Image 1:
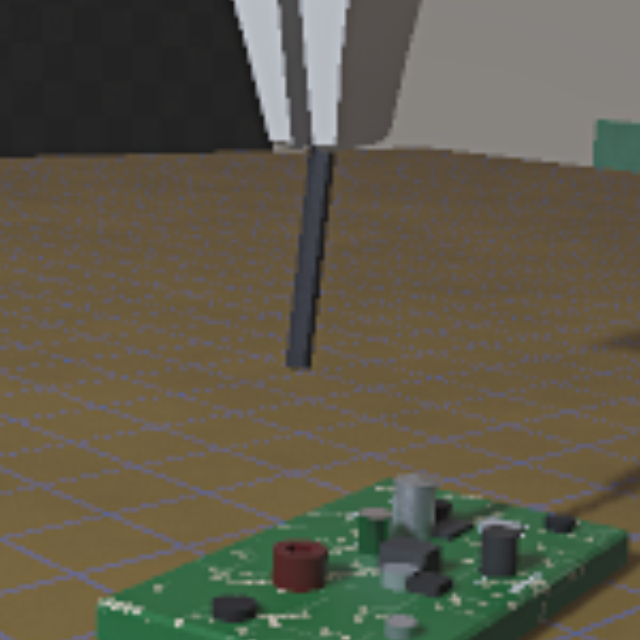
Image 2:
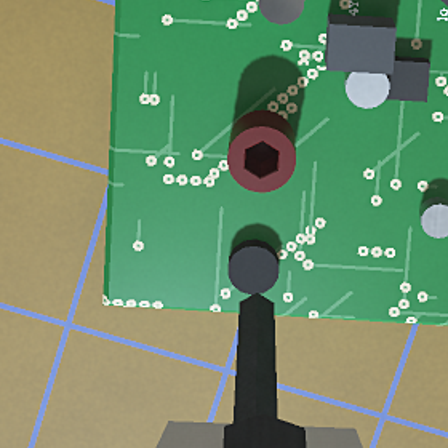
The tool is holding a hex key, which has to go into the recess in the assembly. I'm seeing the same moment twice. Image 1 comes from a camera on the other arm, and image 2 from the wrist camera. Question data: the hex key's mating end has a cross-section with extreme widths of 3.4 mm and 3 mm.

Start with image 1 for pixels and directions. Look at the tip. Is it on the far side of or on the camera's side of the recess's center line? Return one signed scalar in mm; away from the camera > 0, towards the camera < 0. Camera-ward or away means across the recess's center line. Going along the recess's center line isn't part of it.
-1.9
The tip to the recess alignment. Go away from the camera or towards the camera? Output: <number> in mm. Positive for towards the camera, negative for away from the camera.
-1.9
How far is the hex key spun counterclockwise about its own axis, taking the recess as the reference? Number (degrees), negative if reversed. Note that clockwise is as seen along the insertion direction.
1.6
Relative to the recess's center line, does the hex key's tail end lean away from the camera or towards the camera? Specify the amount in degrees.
6.0° away
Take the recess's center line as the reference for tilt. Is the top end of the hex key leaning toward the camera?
No
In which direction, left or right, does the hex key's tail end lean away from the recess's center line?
right
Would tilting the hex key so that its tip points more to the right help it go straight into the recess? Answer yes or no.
yes
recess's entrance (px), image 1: [300, 548]
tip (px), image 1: [297, 368]
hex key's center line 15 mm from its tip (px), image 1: [310, 255]
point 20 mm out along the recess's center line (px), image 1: [304, 410]
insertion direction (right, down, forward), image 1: [-0.05, 0.95, 0.30]
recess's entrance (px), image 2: [261, 159]
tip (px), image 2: [256, 311]
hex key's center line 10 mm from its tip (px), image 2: [255, 371]
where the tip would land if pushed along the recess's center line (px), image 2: [261, 177]
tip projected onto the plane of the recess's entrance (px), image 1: [292, 552]
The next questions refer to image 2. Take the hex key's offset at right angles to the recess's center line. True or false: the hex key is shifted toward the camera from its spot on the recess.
False
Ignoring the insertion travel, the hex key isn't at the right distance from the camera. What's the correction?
Bring it closer to the camera.
